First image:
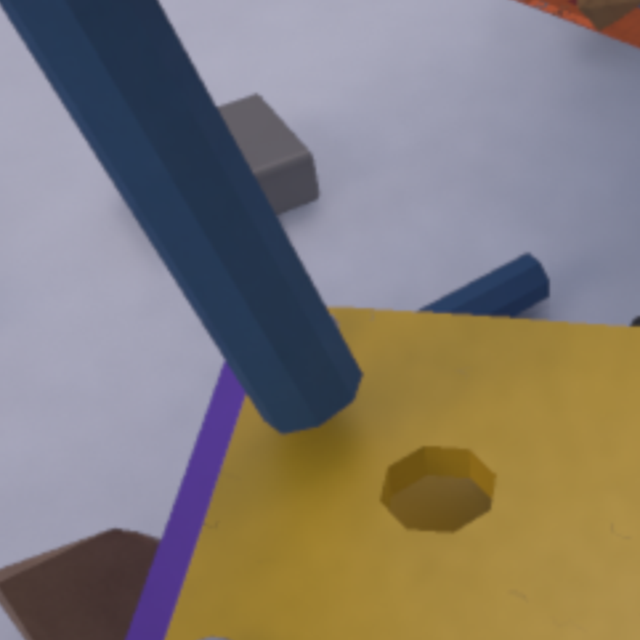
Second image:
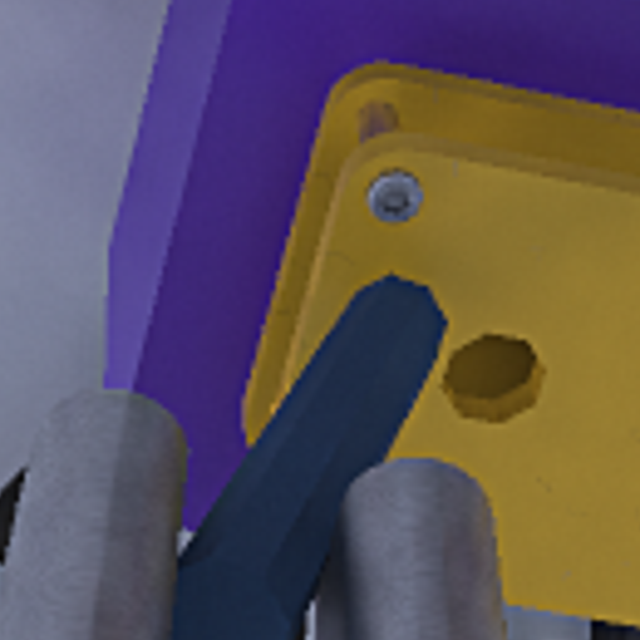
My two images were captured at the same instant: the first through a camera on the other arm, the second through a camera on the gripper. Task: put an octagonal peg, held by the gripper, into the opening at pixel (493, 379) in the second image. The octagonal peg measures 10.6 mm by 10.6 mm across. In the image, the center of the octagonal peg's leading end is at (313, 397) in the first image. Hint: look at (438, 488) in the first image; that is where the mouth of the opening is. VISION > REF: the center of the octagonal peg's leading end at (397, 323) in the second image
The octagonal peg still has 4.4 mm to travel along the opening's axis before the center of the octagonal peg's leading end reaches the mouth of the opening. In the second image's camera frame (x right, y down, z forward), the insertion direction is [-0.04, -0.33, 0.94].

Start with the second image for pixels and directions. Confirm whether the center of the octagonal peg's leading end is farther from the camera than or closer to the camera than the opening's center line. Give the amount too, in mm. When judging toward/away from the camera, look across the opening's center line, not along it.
13 mm closer
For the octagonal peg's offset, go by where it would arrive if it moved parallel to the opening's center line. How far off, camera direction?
13 mm too close to the camera.
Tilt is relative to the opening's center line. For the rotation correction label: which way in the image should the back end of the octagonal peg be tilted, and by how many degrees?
Right, 15°
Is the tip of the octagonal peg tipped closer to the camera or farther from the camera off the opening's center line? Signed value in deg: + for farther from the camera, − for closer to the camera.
15
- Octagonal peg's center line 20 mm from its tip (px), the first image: (215, 232)
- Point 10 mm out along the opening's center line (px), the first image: (431, 419)
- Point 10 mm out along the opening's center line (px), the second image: (507, 430)
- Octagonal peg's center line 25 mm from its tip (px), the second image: (346, 410)
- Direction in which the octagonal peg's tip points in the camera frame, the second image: [0.27, -0.13, 0.95]
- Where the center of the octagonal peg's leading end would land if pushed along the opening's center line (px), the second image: (392, 303)
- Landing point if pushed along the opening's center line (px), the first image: (319, 426)
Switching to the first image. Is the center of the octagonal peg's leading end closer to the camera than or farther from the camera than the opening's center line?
Farther
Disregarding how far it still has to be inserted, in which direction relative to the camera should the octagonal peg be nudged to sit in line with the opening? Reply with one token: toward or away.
toward
